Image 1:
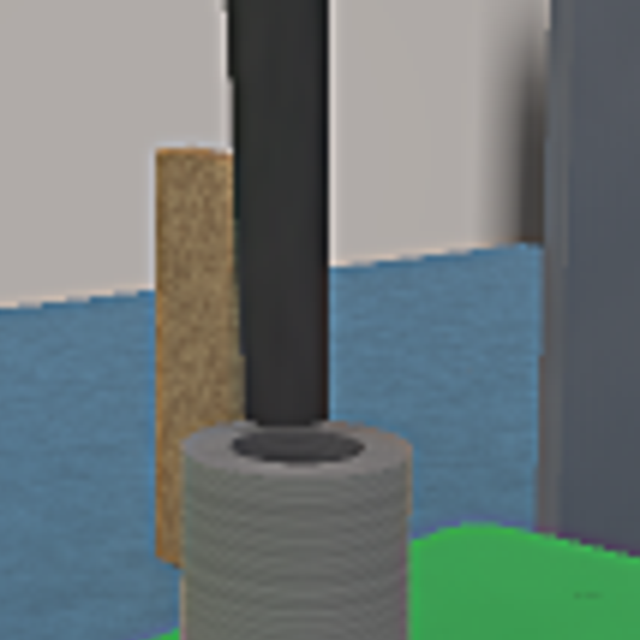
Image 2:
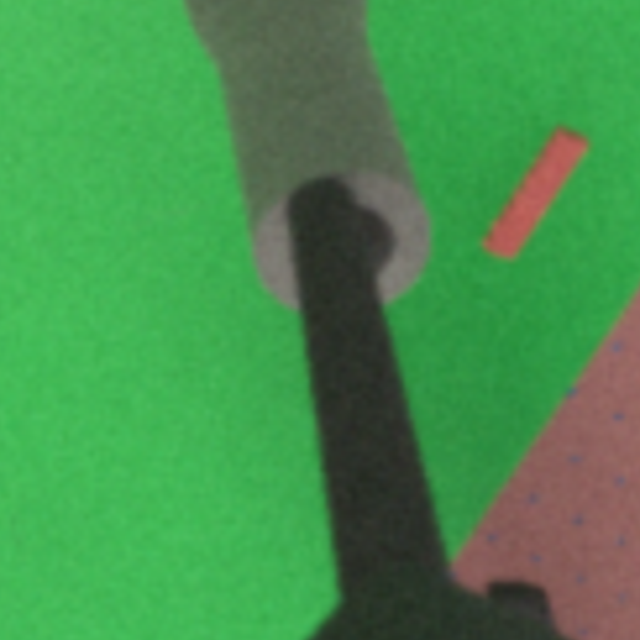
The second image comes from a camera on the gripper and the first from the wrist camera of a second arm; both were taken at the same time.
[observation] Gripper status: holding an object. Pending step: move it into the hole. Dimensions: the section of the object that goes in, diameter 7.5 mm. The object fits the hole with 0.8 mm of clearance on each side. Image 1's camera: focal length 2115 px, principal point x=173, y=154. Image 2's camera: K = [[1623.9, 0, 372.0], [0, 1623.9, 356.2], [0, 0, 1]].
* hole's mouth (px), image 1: x=296, y=446
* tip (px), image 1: x=286, y=416
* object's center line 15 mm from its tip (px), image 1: x=281, y=204
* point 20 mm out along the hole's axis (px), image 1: x=300, y=151
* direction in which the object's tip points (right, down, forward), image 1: [0.03, 0.99, 0.13]
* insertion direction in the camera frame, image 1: [-0.01, 0.99, 0.12]
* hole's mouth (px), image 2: x=343, y=247
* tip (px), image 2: x=321, y=207
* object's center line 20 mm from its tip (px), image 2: x=352, y=364
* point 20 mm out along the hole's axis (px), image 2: x=383, y=401
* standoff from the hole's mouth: 0.7 mm
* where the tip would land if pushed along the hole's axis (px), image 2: x=320, y=202
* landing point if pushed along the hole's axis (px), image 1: x=286, y=426
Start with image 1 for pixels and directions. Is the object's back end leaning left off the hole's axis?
yes
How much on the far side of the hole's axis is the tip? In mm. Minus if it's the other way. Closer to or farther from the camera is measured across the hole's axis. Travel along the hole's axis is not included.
5.2
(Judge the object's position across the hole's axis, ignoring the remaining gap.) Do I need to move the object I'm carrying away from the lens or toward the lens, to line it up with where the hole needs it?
I need to move it toward the lens.
